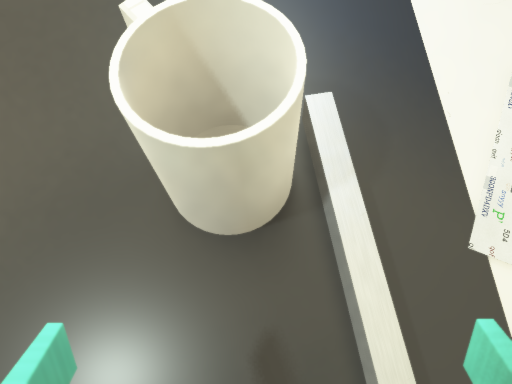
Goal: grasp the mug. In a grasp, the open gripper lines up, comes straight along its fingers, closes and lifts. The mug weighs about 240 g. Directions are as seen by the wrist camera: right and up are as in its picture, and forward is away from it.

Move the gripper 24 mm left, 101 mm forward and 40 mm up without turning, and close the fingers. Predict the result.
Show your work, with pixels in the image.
Open fingertips: [114, 195] and [318, 192]
Their height above the table: 34 mm
Way in: clear.
The fingers overlap it by 21 mm from their tips.
They meet a corner or a slope.
That's too steep for friction to hold.
Answer: It slips out as the fingers close.
